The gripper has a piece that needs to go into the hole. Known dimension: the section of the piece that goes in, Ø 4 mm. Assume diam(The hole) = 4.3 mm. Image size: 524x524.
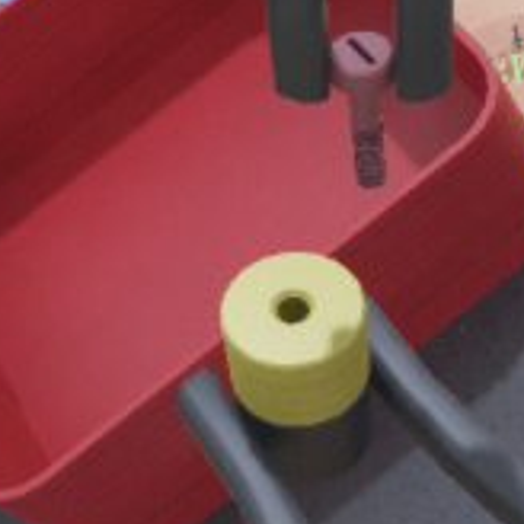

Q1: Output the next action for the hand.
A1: Shift the piece 11.2 mm to the left and 6.9 mm nearer to the camera. Then guide it straight in.
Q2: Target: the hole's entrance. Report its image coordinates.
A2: (292,306)
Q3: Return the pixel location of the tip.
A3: (371,179)
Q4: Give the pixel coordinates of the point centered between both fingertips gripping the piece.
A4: (362,86)
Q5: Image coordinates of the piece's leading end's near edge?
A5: (372,190)
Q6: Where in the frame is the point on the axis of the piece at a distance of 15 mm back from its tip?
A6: (364,90)
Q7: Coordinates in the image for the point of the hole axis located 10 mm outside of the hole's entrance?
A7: (286,257)
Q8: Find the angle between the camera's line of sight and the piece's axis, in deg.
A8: 43
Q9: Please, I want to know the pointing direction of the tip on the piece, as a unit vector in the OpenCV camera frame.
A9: [0.05, 0.68, 0.74]
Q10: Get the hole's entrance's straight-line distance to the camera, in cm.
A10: 18.6 cm
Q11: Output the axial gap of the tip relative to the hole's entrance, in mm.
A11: 15.2
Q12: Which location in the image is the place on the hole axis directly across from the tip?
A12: (282,229)
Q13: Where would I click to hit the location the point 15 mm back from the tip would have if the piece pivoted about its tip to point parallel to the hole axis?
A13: (366,91)
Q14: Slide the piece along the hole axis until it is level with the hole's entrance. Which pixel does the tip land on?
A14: (375,257)
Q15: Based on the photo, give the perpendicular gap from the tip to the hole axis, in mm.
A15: 13.2
